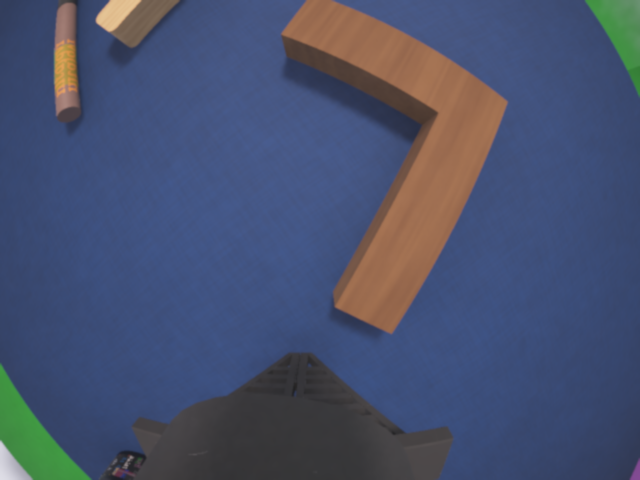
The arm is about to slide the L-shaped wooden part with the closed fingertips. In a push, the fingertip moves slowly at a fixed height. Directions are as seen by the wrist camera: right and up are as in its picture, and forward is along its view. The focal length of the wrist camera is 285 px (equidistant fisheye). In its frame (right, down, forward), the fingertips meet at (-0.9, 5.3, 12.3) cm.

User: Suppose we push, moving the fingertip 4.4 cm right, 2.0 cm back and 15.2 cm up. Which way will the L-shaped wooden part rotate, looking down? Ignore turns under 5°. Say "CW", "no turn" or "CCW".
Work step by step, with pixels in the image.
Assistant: The push goes from (300, 356) to (395, 27).
In the image, it goes mostly up.
The center of mass is at (406, 137).
The push's line passes left of the center of mass.
Pushing up, left of the center of mass, turns it clockwise.
Answer: CW
